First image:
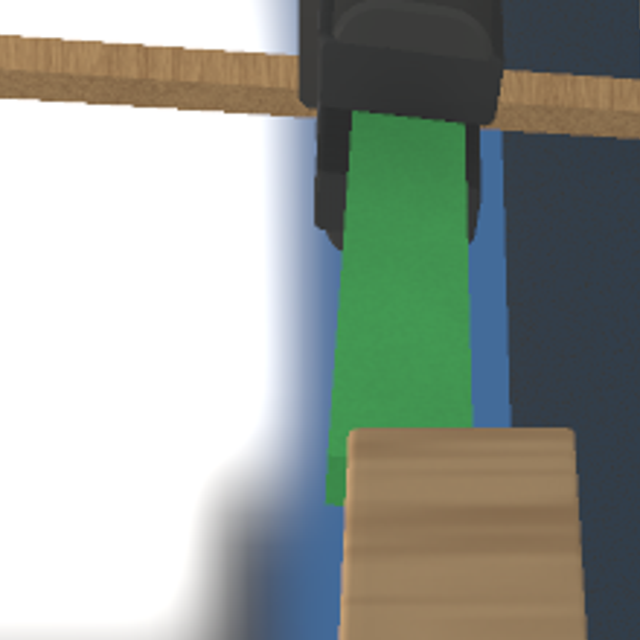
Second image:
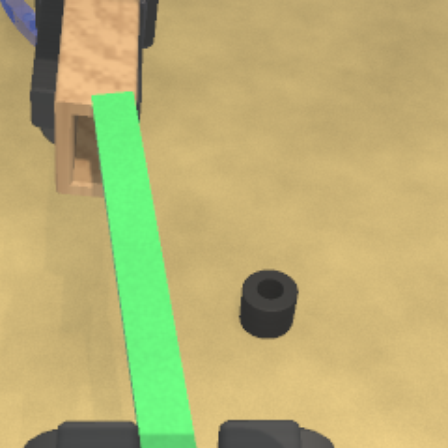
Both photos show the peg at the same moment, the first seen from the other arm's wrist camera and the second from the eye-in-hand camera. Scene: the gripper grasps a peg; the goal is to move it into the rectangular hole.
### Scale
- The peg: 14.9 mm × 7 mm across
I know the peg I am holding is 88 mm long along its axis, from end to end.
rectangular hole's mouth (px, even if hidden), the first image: (461, 470)
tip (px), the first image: (398, 486)
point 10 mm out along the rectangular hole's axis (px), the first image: (461, 393)
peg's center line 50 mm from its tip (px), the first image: (405, 207)
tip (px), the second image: (115, 129)
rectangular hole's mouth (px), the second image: (93, 154)
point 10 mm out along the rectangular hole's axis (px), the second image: (91, 194)
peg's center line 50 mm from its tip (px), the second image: (153, 370)
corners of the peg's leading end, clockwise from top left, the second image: (91, 95), (133, 91), (137, 160), (99, 164)
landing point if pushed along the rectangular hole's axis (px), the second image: (115, 126)
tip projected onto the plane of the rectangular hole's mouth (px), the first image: (398, 492)
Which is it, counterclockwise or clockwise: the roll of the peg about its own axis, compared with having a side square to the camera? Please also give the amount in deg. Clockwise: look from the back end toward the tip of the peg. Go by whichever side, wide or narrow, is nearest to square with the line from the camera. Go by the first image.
counterclockwise, 3.9 deg
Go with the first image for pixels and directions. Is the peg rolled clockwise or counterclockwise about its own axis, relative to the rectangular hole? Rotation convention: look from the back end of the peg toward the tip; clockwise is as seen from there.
counterclockwise
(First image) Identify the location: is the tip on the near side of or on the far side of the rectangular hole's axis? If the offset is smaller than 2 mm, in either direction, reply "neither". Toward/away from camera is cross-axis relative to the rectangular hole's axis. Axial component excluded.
far side
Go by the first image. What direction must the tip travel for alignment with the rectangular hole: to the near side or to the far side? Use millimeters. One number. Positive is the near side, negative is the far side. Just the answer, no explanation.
4
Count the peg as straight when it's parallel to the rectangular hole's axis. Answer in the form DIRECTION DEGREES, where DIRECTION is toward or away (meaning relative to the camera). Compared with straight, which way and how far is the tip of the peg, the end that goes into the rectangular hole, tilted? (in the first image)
toward 8.2
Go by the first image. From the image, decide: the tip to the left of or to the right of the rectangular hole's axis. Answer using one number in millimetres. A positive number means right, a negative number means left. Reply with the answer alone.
-7
